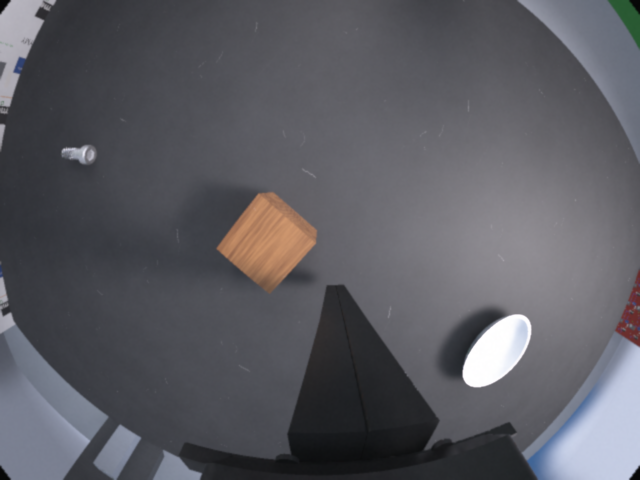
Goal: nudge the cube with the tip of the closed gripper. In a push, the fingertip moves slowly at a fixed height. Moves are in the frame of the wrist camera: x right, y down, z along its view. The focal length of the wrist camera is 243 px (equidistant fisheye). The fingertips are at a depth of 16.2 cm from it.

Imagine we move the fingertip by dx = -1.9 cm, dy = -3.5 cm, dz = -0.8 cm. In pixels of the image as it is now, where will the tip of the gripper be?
(305, 236)

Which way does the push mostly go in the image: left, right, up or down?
up

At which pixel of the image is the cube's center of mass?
(270, 238)

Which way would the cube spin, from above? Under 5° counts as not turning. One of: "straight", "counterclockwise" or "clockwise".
counterclockwise
